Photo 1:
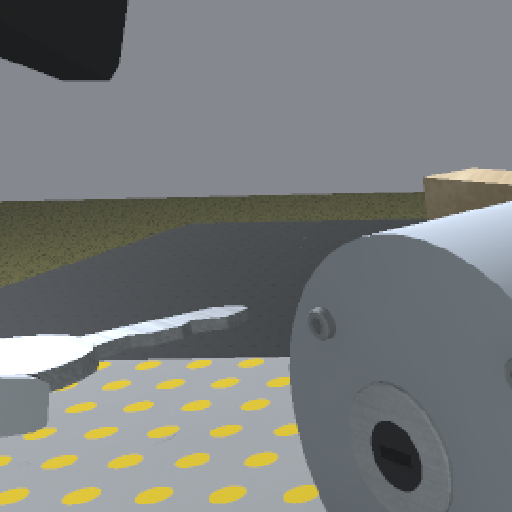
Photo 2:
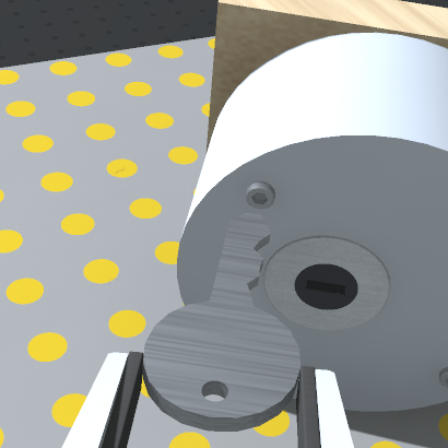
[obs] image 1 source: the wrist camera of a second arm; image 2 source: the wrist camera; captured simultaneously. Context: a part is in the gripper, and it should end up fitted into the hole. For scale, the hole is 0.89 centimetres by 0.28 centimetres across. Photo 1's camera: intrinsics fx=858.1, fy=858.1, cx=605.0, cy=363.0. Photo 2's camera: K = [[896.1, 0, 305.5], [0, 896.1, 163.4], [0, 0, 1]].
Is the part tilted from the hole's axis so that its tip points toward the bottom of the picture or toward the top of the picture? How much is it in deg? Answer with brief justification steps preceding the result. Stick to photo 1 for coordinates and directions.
Tip at (244, 312)
30 mm back along its center line: (54, 356)
If it were straight, that would be at (57, 365)
The difference has a component of 9.7 px toward the top of the picture
At about 6.96 px/mm, that's 9.7 / 6.96 = 1.4 mm
Its rear end leans asin(1.4 / 30) = 3° that way, so its tip points toward the bottom of the picture
Answer: 3° down
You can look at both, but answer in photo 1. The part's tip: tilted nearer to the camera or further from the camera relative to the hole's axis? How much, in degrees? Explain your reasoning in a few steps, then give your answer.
Tip at (244, 312)
30 mm back along its center line: (54, 356)
If it were straight, that would be at (57, 365)
The difference has a component of 1.3 px nearer to the camera
At about 2.38 px/mm, that's 1.3 / 2.38 = 0.5 mm
Its rear end leans asin(0.5 / 30) = 1° that way, so its tip points further from the camera
Answer: 1° further
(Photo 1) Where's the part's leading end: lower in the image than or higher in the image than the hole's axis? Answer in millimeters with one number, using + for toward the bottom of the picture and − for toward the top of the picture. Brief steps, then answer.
Tip at (244, 312), hole at (396, 456)
Gap along the axis ≈ 14.1 mm
Pushed straight in, it lands at (314, 292)
Its miss has a component of 182.1 px toward the top of the picture
Scale that way ≈ 5.45 px/mm
Offset = 182.1 / 5.45 = 33.4 mm
Answer: -33.4
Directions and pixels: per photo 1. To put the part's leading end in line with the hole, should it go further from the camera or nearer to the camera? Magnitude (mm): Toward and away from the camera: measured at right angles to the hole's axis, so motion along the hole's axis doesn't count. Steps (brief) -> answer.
Photo 1: tip at (244, 312), hole at (396, 456)
Photo 2: tip at (253, 217), hole at (326, 287)
Let g be the gap along the axis, d the offset away from photo 1's camera, and s the offset downward in photo 1
s ≈ -33.4 mm
In photo 1 it looks 12.1 mm out along the axis: 0.85 g + 0.53 d + 0.06 s = 12.1
In photo 2 it looks -15.1 mm across the axis (right is positive): -0.95 d + 0.33 s = -15.1
Solving: g = 13.9 mm, d = 4.3 mm
Answer: 4.3 mm nearer
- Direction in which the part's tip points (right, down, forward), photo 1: [0.61, -0.26, 0.75]
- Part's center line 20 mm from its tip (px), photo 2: (238, 287)
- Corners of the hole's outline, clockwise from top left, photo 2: (307, 279), (346, 285), (345, 294), (305, 288)
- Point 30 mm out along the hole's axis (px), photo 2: (315, 394)
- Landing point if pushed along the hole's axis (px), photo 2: (262, 173)
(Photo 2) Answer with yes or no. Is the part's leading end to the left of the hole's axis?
Yes
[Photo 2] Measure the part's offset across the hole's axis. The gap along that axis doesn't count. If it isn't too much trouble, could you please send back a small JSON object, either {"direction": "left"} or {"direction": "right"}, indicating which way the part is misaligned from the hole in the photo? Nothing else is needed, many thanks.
{"direction": "left"}
